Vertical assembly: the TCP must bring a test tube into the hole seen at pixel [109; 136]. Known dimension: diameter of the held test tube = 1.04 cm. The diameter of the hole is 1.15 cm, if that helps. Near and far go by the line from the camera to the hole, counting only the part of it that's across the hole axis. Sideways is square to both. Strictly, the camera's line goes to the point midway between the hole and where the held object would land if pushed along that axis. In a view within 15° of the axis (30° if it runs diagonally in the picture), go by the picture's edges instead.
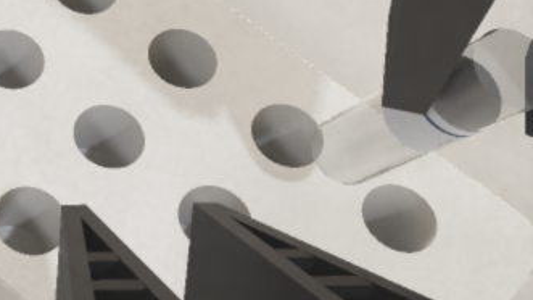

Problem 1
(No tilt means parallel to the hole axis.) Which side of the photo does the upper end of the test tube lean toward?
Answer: The right.

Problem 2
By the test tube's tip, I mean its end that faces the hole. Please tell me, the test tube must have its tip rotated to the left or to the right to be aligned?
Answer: To the right.

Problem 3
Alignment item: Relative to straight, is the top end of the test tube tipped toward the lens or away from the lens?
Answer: The top end is tipped 2° toward the lens.

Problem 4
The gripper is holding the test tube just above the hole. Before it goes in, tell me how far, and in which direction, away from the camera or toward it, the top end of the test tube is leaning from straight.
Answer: 2 degrees, toward the camera

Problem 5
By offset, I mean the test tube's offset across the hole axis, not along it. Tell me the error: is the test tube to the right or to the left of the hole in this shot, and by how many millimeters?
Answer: To the right, 29 millimeters

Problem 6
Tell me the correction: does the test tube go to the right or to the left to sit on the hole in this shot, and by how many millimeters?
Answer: To the left, 29 millimeters
